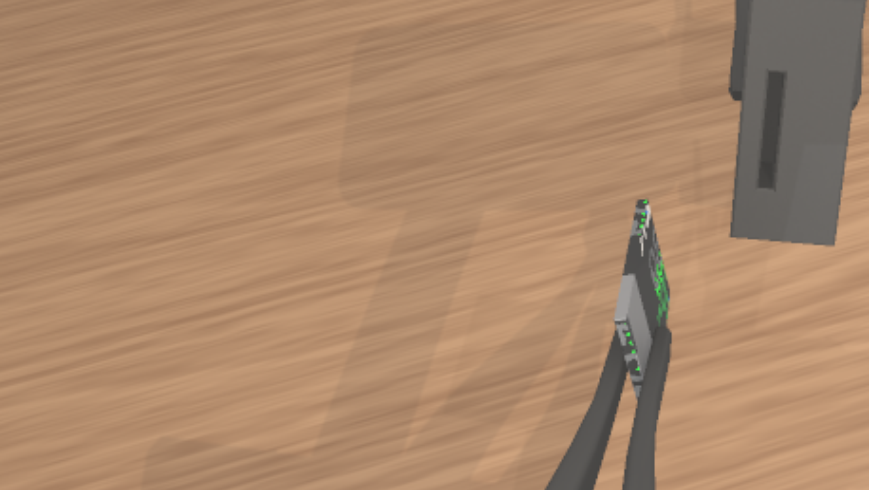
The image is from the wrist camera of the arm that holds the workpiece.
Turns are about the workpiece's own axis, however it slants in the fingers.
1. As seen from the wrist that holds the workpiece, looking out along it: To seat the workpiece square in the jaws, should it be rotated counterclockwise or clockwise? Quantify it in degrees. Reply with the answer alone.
13° clockwise

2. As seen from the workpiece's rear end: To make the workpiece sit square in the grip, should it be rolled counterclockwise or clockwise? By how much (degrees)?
13° clockwise

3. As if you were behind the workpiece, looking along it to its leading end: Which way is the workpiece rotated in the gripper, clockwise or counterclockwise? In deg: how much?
13° counterclockwise
